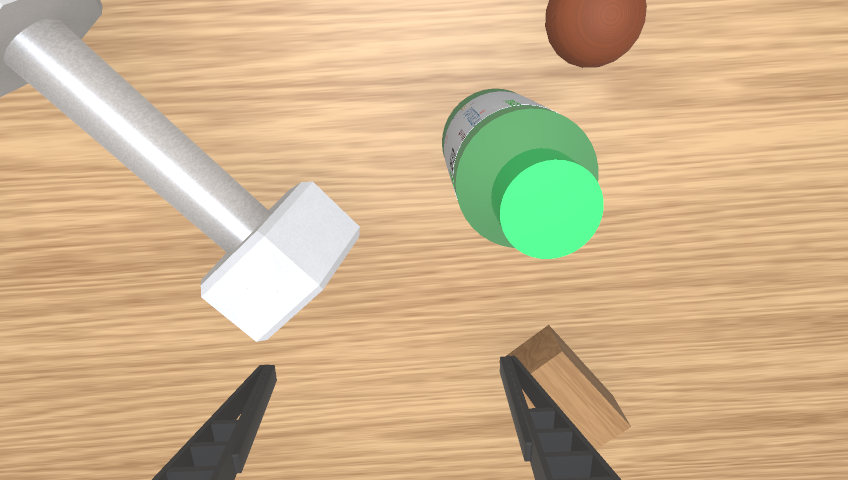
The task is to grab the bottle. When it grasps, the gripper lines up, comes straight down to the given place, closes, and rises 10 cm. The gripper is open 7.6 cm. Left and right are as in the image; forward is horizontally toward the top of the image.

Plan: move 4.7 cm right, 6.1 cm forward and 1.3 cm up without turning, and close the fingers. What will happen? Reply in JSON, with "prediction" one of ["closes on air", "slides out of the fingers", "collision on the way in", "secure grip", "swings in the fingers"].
{"prediction": "secure grip"}
